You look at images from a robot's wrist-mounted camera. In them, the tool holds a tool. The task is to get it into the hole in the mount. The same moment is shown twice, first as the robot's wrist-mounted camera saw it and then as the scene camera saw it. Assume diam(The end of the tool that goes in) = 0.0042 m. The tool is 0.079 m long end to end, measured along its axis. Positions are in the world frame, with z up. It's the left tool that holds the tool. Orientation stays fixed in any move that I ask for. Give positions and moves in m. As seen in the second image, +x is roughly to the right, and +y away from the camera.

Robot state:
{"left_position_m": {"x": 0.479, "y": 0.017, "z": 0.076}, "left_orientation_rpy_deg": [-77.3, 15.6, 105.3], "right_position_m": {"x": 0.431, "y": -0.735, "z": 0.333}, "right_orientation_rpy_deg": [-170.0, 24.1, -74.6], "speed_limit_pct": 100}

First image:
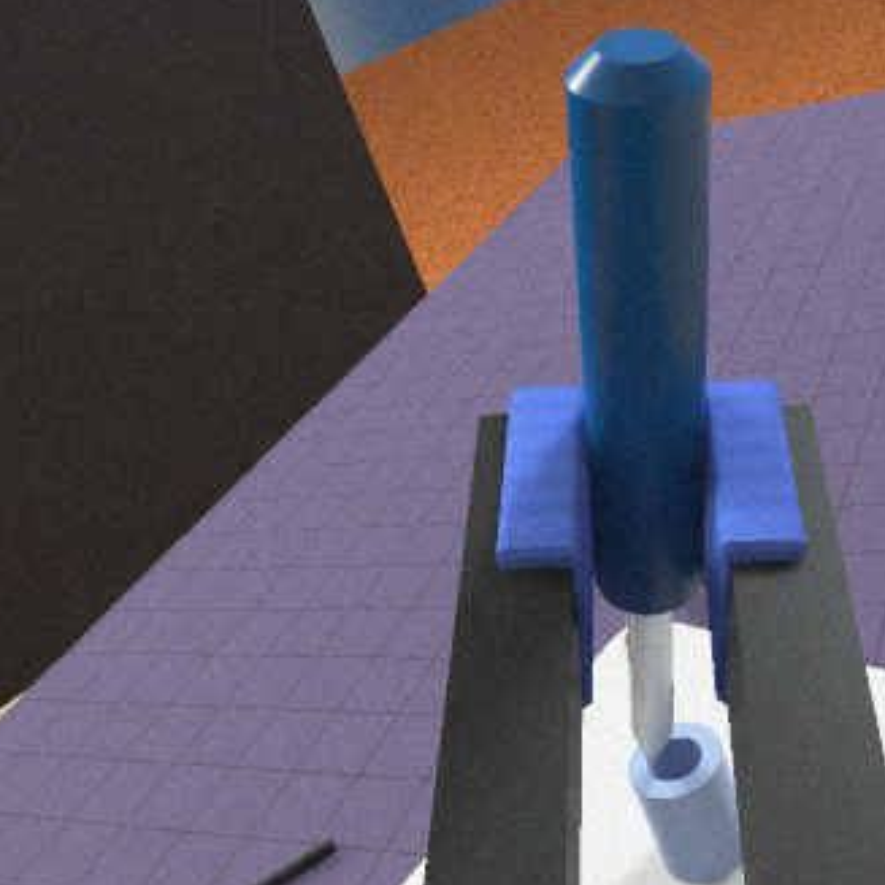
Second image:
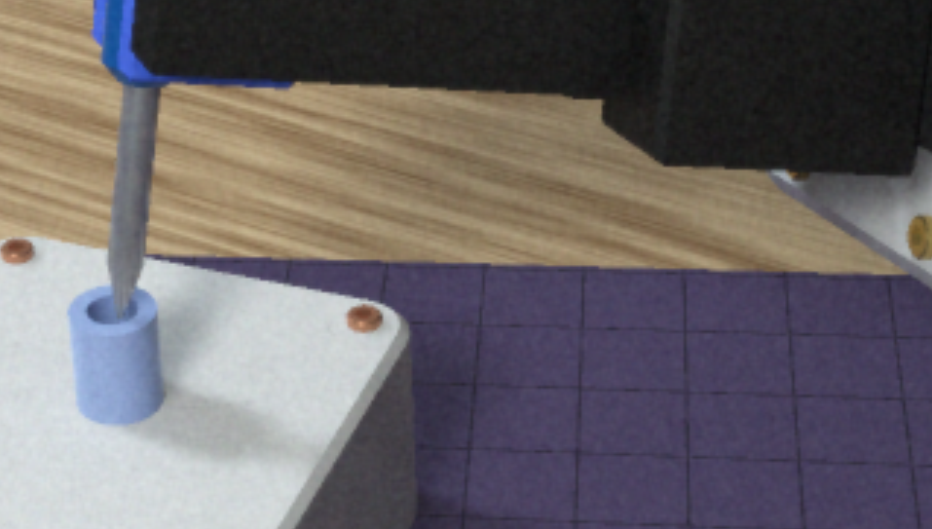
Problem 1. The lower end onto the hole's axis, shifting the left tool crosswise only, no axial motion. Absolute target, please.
{"x": 0.478, "y": 0.019, "z": 0.076}
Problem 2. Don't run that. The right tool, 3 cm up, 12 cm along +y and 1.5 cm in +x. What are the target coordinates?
{"x": 0.446, "y": -0.615, "z": 0.363}
